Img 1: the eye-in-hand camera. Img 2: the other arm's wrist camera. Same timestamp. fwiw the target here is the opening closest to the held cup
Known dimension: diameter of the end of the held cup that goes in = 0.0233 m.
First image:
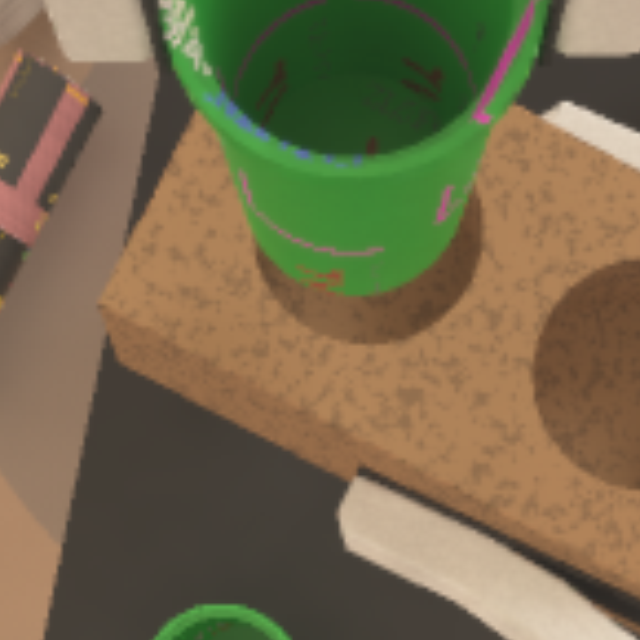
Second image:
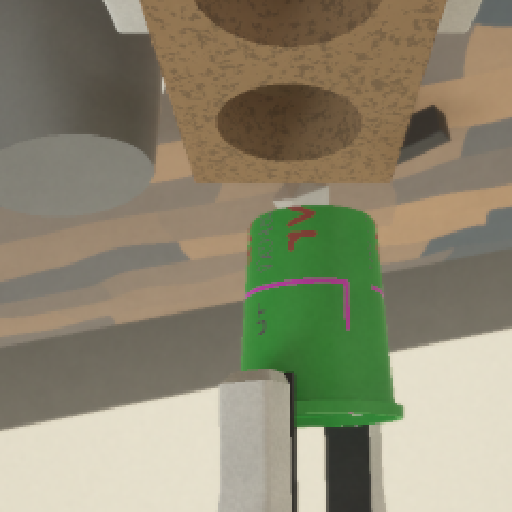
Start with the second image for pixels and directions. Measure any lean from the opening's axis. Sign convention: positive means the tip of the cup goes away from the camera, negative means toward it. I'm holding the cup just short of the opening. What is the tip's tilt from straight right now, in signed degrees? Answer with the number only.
-2
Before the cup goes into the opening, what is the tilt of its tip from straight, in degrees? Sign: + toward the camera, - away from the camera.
+2°
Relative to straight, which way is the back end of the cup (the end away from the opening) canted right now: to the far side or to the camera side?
Far side
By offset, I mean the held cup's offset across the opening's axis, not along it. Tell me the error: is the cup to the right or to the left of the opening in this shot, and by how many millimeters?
To the right, 4.3 millimeters
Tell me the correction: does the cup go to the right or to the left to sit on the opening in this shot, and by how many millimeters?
To the left, 4.3 millimeters
